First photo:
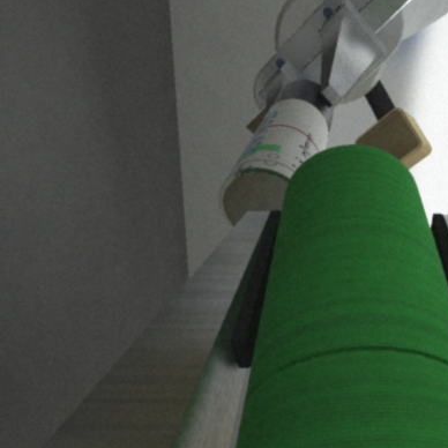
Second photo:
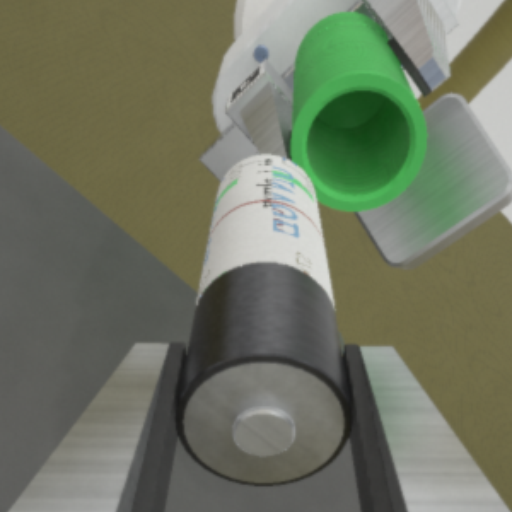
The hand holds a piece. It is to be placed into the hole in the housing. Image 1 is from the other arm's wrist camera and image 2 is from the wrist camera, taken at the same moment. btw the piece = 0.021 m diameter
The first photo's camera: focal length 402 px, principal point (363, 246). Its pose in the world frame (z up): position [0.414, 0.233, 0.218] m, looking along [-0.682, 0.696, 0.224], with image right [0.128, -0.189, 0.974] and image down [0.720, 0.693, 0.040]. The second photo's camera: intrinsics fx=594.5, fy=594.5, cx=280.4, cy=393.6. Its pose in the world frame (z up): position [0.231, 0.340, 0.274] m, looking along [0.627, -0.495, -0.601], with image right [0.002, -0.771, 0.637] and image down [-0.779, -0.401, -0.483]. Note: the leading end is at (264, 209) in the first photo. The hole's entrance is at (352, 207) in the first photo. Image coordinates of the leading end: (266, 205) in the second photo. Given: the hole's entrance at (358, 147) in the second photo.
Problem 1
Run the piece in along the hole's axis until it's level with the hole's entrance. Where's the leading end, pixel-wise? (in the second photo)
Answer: (268, 188)
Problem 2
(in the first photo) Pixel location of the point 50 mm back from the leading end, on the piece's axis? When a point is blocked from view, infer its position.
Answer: (297, 128)
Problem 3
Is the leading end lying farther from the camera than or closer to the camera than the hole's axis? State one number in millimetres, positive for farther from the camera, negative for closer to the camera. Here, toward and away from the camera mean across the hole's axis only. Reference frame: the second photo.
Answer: 8
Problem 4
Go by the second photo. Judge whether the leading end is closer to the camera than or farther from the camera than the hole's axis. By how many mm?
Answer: Farther, 8 mm
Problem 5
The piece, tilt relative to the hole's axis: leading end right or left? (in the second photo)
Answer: Left
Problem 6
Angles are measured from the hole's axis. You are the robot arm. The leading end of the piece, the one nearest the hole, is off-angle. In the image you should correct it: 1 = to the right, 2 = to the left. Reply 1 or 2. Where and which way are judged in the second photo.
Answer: 1
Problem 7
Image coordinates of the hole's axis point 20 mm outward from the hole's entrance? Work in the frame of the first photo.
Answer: (350, 163)
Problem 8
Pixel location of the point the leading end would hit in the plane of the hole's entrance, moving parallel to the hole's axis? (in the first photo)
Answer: (258, 231)
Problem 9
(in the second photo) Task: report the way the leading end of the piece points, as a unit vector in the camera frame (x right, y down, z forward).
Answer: [-0.01, -0.62, 0.78]
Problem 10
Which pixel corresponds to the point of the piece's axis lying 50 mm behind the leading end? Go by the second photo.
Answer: (265, 335)
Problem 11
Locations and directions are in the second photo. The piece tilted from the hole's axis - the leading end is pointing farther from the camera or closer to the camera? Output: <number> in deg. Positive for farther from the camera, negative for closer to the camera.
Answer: 4
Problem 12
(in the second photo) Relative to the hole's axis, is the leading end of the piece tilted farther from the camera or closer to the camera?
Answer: Farther
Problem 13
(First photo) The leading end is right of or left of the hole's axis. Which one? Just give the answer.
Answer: Left
